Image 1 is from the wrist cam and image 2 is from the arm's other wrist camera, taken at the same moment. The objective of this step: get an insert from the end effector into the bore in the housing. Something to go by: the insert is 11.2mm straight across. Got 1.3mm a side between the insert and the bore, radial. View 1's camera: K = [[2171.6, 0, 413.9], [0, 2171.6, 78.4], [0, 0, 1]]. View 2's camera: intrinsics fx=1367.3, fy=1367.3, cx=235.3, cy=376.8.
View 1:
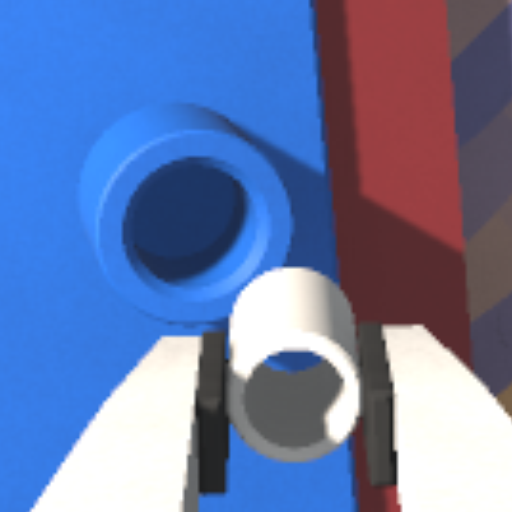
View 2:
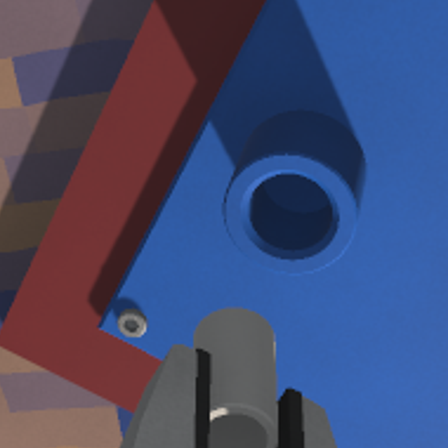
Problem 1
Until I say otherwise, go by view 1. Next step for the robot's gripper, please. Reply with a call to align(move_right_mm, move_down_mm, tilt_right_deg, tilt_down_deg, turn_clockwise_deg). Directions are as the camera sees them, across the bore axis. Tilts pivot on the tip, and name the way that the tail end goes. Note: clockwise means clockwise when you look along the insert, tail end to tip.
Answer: align(-2.3, 0.3, 11, 0, 0)
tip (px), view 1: (292, 327)
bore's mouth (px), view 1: (196, 229)
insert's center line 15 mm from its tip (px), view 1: (294, 378)
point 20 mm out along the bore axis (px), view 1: (228, 275)
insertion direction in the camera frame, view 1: [-0.25, -0.16, 0.95]
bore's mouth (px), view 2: (289, 215)
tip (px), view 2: (234, 341)
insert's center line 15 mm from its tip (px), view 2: (233, 411)
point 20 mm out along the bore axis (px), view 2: (271, 275)
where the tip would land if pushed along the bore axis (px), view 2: (276, 209)
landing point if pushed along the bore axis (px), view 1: (217, 225)
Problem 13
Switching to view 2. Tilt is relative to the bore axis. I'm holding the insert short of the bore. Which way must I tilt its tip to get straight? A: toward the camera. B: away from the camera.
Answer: B
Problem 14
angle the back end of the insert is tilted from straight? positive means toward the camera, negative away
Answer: -3°
